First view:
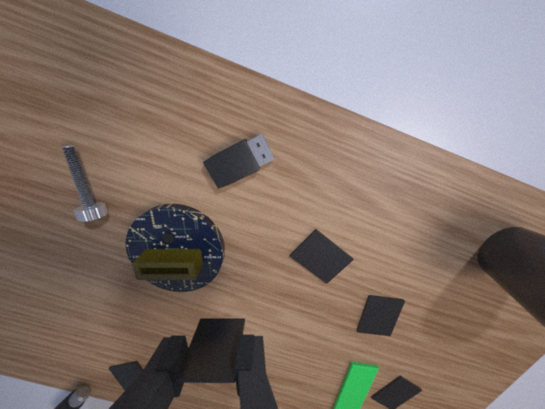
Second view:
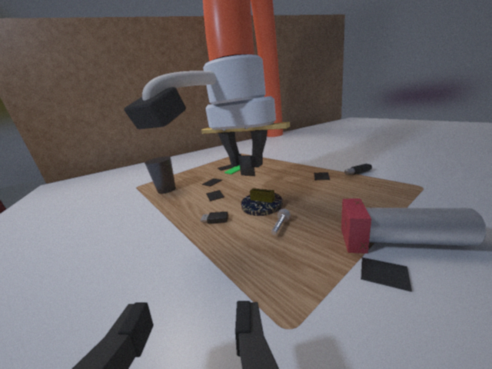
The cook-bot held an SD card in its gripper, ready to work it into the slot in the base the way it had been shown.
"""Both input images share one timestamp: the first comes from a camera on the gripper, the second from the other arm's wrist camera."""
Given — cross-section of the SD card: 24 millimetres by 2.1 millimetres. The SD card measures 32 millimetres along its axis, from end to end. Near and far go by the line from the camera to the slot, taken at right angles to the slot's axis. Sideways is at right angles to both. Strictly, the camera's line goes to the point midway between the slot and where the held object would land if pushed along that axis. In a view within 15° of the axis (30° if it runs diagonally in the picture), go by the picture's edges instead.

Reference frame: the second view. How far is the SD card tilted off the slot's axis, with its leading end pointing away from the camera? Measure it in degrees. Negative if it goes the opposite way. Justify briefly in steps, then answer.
If it were straight, the SD card would be seen about 70° from end-on
It's seen about 69° from end-on
Its back end leans 70 - 69 = 1° closer to the camera, so its leading end points farther from the camera
Final answer: +1
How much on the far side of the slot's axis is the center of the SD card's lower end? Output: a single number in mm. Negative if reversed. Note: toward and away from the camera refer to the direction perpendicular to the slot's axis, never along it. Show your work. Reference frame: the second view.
The second view: leading end at [248, 175], slot at [261, 190]
The first view: leading end at [222, 319], slot at [164, 271]
Let g be the gap along the axis, d the offset away from the second view's camera, and s the offset to the right in the second view
s ≈ -16.4 mm
In the second view it looks 24.3 mm out along the axis: 0.91 g + 0.41 d + 0.01 s = 24.3
In the first view it looks 39.5 mm across the axis (right is positive): 0.93 d - 0.37 s = 39.5
Solving: g = 10.7 mm, d = 35.9 mm
Final answer: +35.9
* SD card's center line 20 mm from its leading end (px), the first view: [213, 354]
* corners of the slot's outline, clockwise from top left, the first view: [139, 268], [187, 268], [188, 274], [141, 274]
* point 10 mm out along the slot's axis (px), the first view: [155, 283]
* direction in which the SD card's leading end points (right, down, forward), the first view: [0.03, -0.33, 0.94]
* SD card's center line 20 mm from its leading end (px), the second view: [246, 163]
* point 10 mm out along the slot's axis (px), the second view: [260, 183]
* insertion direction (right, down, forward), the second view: [0.13, 0.92, 0.38]
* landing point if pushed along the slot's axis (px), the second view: [249, 182]
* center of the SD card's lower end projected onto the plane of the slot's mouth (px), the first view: [226, 304]
